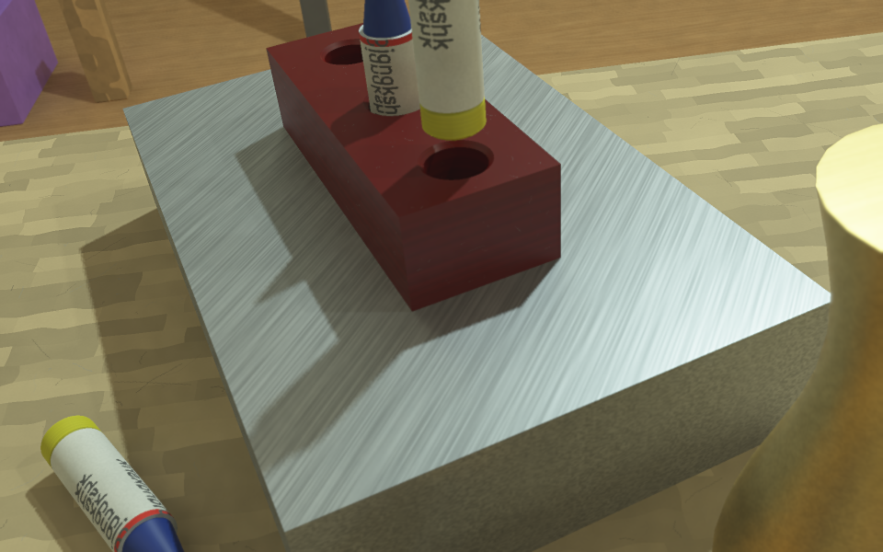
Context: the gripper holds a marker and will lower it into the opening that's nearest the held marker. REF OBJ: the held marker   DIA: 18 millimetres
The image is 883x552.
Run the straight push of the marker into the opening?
Yes. It's lined up and straight, so guide it straight in.
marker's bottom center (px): (454, 125)
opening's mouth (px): (455, 159)
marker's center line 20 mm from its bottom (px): (448, 59)
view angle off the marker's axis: 61°
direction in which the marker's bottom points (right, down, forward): [0.08, 0.78, 0.62]
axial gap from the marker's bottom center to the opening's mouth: 11.1 mm
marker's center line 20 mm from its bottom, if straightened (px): (448, 59)
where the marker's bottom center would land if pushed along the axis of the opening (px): (457, 159)
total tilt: 0°
